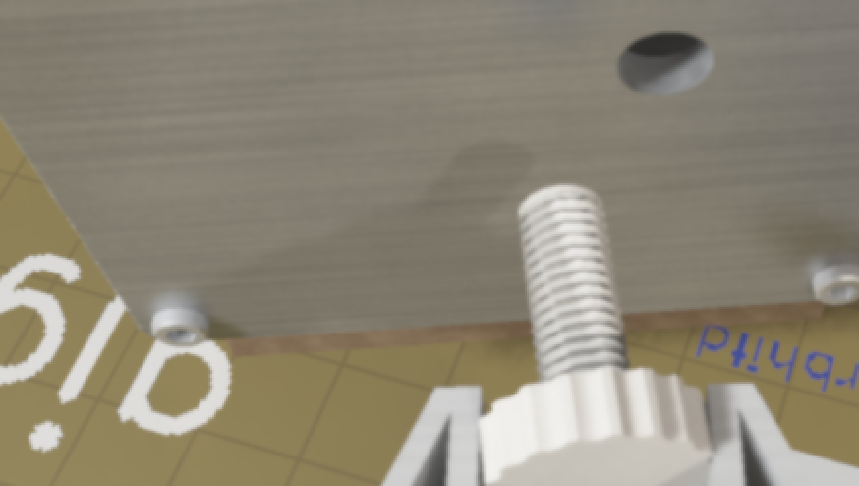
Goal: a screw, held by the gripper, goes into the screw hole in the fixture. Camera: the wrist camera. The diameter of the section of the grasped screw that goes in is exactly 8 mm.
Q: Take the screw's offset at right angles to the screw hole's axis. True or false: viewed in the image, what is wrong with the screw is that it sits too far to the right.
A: False
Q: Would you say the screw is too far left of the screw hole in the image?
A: Yes
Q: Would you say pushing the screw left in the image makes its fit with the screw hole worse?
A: Yes
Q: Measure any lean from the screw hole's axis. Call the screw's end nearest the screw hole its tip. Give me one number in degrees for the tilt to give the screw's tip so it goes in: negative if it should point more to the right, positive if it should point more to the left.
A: -3.9°
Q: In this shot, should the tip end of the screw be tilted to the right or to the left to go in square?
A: It should be tilted to the right.
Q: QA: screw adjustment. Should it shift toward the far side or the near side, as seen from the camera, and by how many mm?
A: Near side, 4 mm
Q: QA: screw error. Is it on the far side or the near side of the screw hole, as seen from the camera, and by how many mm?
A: Far side, 4 mm
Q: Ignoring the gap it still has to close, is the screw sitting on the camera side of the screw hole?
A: No
